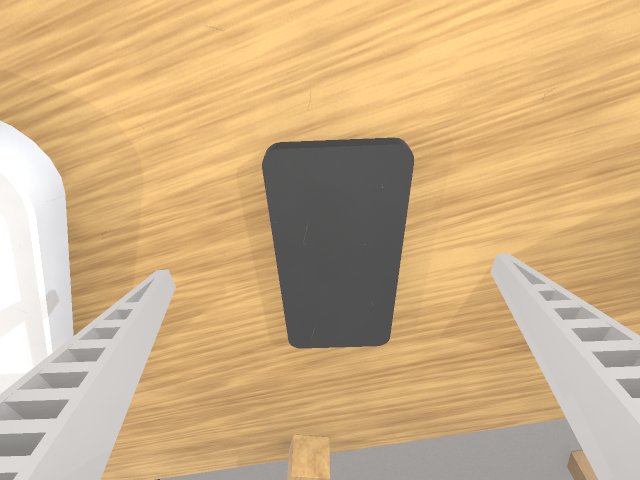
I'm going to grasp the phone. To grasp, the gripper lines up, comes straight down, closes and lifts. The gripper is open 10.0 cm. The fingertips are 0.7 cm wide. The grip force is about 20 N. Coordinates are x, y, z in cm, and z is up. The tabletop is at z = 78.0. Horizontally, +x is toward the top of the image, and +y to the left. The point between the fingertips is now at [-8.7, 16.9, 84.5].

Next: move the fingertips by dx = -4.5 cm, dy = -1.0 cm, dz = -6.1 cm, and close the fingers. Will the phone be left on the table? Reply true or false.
false

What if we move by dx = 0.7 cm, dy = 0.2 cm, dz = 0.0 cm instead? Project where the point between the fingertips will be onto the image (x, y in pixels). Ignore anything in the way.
[322, 254]

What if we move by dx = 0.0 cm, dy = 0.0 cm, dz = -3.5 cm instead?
[327, 211]
